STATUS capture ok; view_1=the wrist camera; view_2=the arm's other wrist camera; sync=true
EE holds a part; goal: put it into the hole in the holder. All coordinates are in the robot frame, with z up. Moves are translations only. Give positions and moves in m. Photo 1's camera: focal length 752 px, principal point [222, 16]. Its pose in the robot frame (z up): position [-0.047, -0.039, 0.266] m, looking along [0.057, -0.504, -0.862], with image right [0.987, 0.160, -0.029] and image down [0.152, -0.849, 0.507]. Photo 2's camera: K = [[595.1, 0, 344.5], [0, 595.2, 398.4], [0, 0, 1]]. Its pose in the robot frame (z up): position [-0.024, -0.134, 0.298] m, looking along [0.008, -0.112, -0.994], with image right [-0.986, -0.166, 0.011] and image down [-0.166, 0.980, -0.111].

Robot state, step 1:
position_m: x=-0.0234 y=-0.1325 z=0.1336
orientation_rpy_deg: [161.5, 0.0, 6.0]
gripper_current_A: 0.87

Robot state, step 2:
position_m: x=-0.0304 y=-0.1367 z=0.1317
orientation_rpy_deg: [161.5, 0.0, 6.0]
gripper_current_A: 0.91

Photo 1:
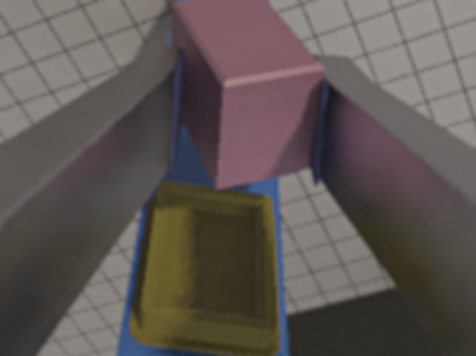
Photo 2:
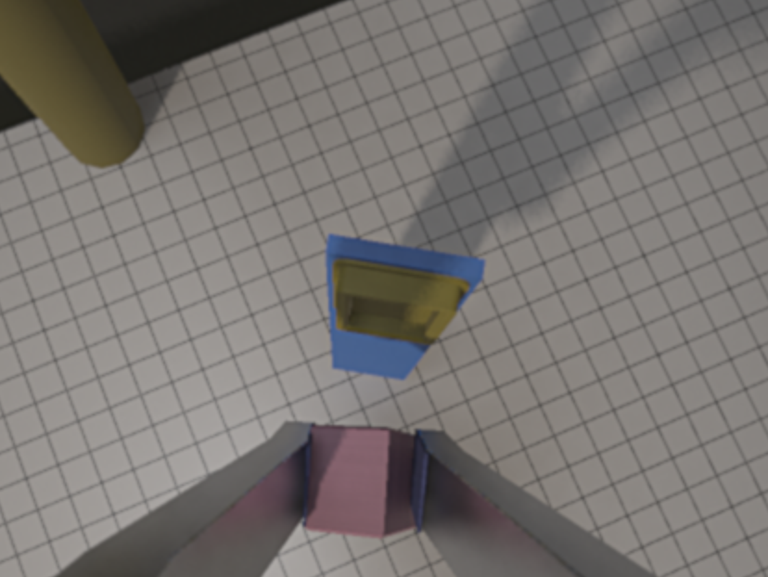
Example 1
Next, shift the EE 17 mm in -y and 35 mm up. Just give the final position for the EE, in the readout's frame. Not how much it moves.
x=-0.0304 y=-0.1537 z=0.1667
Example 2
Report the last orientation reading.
[161.5, 0.0, 6.0]
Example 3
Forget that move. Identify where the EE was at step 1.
x=-0.0234 y=-0.1325 z=0.1336
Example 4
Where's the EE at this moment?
x=-0.0304 y=-0.1367 z=0.1317
